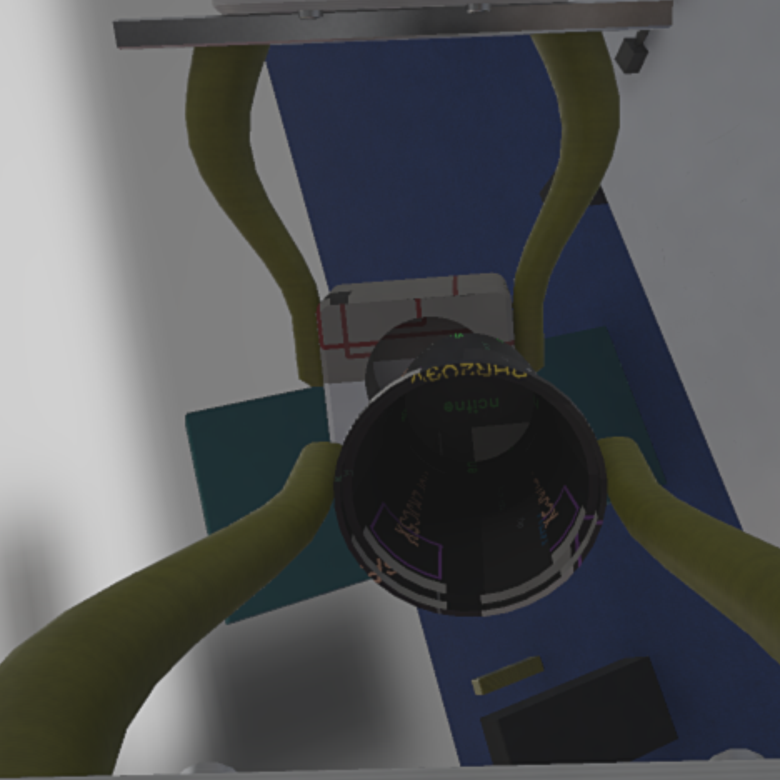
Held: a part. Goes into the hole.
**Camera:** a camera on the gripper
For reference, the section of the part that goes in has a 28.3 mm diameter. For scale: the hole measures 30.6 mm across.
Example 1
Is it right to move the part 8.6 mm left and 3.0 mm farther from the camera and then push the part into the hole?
Yes. It's already straight, so go ahead.

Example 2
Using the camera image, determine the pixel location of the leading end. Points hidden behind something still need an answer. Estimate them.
(469,399)

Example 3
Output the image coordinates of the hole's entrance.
(430,380)

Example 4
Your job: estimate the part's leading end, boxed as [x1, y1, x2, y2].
[400, 333, 538, 464]

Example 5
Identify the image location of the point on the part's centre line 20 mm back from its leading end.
(470,436)

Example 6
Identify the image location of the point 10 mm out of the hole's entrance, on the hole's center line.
(429,393)

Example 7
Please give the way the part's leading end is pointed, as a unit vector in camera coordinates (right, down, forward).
[-0.02, -0.21, 0.98]

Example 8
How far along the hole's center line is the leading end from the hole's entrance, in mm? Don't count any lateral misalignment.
23.2 mm

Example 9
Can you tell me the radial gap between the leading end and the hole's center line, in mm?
9.1
